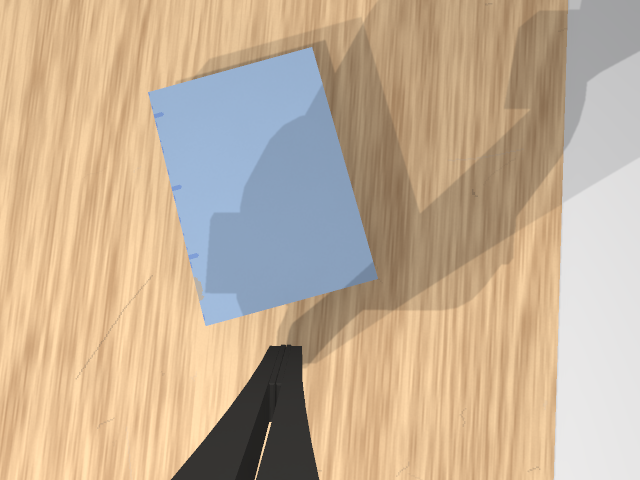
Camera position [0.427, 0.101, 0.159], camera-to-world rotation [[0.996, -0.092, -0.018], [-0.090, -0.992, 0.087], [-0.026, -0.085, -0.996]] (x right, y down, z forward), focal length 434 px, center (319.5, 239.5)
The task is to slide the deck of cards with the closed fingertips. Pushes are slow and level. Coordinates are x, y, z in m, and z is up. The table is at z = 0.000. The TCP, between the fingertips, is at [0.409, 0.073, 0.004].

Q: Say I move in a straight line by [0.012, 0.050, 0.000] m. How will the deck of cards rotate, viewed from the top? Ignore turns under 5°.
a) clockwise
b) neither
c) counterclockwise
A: c
